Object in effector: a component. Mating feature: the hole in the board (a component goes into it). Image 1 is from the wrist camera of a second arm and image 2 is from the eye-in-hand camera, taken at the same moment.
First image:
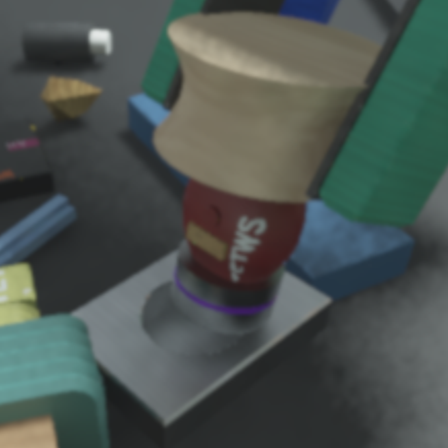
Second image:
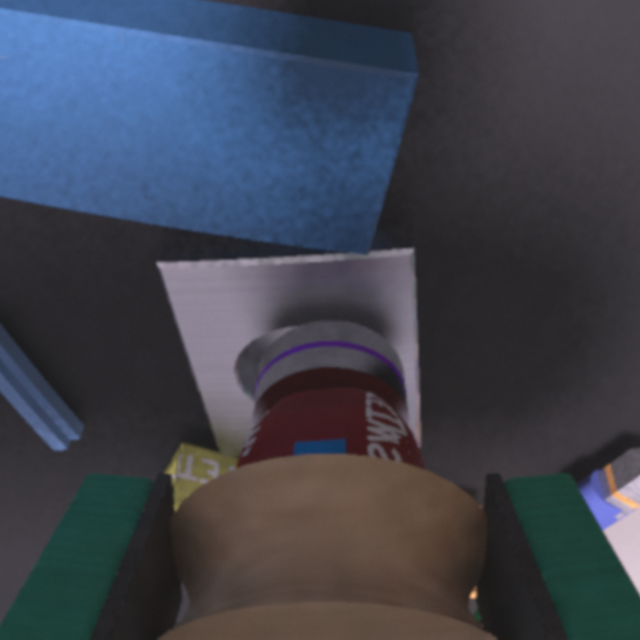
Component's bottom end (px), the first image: [221, 302]
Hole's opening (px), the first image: [193, 314]
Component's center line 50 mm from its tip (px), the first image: [269, 102]
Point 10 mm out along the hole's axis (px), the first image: [194, 283]
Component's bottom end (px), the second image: [330, 373]
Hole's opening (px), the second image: [309, 375]
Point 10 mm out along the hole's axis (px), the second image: [308, 419]
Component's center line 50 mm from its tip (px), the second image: [329, 619]
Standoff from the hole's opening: 4 mm
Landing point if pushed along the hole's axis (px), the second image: [330, 356]
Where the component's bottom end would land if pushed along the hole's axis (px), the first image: [220, 313]

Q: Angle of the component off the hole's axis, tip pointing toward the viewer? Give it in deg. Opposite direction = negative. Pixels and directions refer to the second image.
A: -11

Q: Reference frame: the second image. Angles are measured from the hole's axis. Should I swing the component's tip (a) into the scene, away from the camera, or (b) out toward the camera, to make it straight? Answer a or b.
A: b

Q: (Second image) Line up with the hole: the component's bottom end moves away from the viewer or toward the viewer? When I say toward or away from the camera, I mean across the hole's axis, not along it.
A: Away

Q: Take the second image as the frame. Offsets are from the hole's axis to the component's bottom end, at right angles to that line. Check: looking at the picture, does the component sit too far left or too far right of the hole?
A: Too far right

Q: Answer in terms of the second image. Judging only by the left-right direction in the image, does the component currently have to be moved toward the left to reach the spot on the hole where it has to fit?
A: Yes
